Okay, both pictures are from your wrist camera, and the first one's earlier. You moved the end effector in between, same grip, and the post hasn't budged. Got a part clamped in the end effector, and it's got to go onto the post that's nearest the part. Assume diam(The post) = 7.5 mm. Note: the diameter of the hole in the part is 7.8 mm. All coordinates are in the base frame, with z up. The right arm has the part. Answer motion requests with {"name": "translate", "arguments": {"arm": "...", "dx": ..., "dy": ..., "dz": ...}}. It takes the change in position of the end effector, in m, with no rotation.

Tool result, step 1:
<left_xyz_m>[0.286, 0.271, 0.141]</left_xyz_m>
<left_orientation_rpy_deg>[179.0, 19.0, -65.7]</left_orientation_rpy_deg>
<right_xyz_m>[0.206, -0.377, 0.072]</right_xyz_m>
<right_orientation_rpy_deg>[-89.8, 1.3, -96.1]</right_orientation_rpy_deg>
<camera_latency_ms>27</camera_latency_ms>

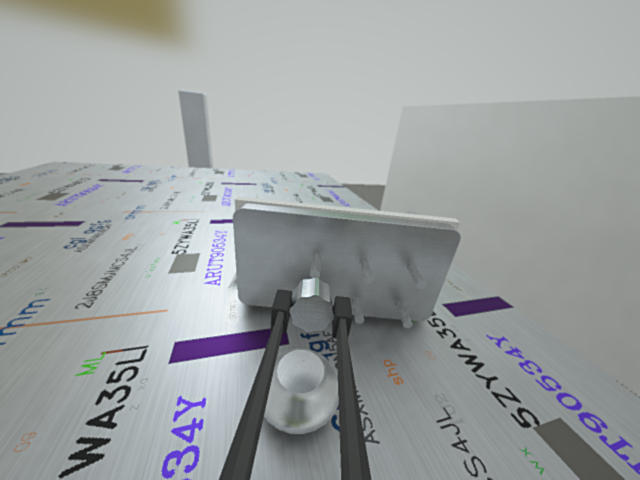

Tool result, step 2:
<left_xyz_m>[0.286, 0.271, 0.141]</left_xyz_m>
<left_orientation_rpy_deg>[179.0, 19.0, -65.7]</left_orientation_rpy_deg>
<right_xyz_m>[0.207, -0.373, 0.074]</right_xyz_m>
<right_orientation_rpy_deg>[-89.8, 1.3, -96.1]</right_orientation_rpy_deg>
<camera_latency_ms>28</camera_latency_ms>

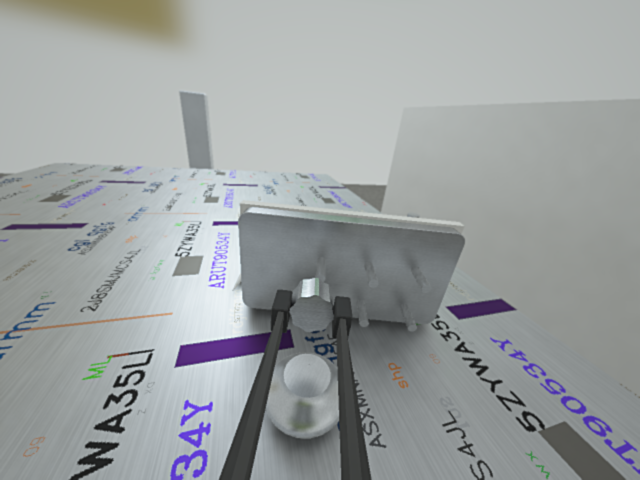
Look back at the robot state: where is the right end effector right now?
[0.207, -0.373, 0.074]

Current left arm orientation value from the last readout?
[179.0, 19.0, -65.7]

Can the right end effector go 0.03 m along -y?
{"name": "translate", "arguments": {"arm": "right", "dx": 0.000, "dy": -0.030, "dz": 0.000}}
